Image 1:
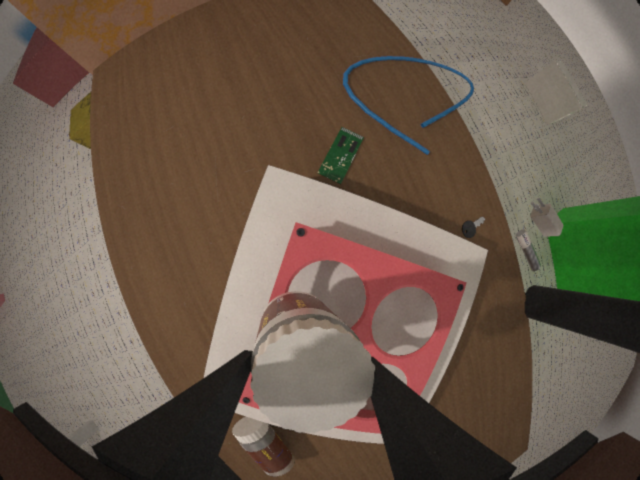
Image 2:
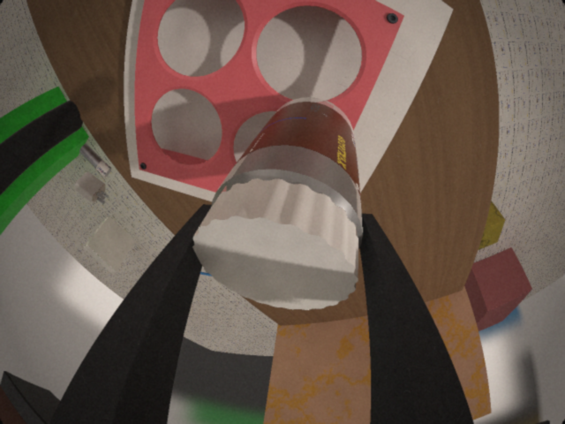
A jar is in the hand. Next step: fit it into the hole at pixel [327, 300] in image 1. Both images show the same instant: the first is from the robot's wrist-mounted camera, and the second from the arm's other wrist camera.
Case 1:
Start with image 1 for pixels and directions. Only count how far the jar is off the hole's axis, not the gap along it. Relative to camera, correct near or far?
Near

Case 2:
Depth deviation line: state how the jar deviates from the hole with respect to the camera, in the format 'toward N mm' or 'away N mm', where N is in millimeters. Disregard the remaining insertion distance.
away 13 mm

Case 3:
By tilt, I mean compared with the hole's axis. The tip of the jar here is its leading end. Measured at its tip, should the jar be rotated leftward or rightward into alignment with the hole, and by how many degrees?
Rightward, 7°

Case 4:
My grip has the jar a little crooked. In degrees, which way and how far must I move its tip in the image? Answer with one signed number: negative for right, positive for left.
-7°

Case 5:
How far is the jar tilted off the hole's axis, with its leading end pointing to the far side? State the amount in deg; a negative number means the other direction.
+2

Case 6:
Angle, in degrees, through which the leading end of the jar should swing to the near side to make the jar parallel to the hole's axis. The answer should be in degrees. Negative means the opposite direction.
+2

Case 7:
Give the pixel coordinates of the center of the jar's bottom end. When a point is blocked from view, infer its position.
(296, 325)

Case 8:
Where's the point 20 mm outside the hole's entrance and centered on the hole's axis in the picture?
(330, 307)

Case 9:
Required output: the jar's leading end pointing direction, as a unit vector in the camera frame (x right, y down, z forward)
[-0.17, 0.08, 0.98]

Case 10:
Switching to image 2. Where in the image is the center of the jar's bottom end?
(310, 137)

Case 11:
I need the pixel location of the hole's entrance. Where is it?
(275, 154)

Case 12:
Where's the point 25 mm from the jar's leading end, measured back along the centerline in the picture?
(304, 160)

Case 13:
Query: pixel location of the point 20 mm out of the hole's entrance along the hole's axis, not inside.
(270, 171)

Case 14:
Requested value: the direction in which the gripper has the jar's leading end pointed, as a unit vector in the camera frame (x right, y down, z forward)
[0.22, -0.69, 0.69]

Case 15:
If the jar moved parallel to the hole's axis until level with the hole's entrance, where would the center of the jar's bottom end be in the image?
(310, 132)

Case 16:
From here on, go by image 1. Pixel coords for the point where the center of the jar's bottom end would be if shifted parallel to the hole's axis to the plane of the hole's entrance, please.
(296, 321)
